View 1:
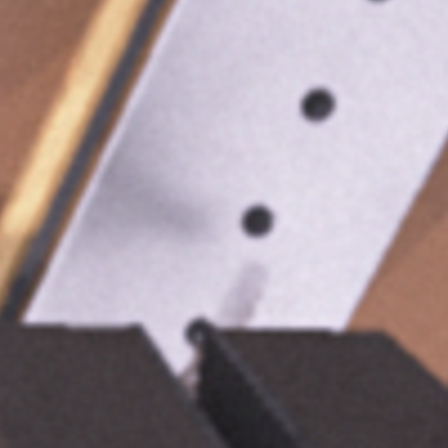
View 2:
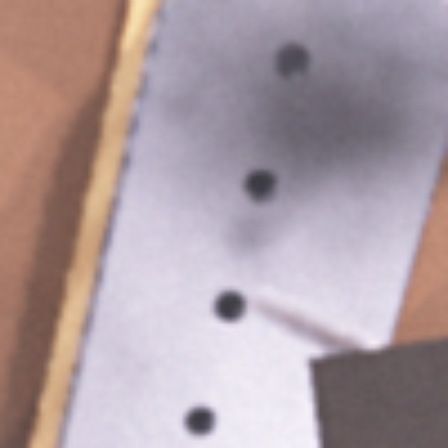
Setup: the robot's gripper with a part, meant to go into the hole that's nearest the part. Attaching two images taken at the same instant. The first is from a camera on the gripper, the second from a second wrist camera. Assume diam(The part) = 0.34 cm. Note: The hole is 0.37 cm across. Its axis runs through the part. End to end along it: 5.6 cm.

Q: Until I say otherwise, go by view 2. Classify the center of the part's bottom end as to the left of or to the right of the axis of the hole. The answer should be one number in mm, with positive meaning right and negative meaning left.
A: +3.1
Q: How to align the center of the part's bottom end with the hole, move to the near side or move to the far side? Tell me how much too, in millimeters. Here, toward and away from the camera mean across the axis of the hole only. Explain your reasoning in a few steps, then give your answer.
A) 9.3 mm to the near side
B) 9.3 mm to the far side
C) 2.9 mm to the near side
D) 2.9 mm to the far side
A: View 2: leading end at (261, 303), hole at (230, 306)
View 1: leading end at (253, 276), hole at (258, 221)
Let g be the gap along the axis, d the offset away from view 2's camera, and s the offset to the right in view 2
s ≈ 3.1 mm
In view 2 it looks 0.2 mm out along the axis: 0.27 g + 0.96 d - 0.03 s = 0.2
In view 1 it looks 3.4 mm out along the axis: 0.33 g - 0.64 d - 0.69 s = 3.4
Solving: g = 11.2 mm, d = -2.9 mm
Answer: D
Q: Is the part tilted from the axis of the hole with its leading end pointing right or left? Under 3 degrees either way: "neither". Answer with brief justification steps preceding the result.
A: Leading end at (261, 303)
20 mm back along its center line: (351, 347)
If it were straight, that would be at (275, 362)
The difference has a component of 78.5 px right
At about 11.32 px/mm, that's 78.5 / 11.32 = 6.9 mm
Its tail end leans asin(6.9 / 20) = 20° that way, so its leading end points left
Answer: left
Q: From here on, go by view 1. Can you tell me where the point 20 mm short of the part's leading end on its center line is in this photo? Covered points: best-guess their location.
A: (226, 328)
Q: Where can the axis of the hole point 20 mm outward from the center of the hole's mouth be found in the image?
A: (310, 268)
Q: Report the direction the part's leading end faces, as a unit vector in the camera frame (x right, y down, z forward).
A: [0.33, -0.31, 0.89]
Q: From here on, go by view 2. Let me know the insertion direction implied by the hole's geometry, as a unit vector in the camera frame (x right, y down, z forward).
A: [-0.02, -0.34, 0.94]
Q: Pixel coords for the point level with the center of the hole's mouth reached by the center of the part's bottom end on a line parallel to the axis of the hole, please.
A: (254, 274)
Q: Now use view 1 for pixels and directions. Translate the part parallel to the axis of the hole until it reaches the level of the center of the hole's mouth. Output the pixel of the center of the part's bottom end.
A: (226, 249)
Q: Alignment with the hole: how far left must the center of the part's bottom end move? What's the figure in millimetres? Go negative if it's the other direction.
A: -3.0
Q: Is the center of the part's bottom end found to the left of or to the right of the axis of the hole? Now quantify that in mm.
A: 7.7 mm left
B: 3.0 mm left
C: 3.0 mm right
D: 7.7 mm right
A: B
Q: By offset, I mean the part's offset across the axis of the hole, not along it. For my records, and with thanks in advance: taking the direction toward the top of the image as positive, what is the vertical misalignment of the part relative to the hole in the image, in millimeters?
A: -3.0 mm
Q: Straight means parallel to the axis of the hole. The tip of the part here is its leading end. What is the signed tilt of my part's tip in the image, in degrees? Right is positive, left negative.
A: 20°
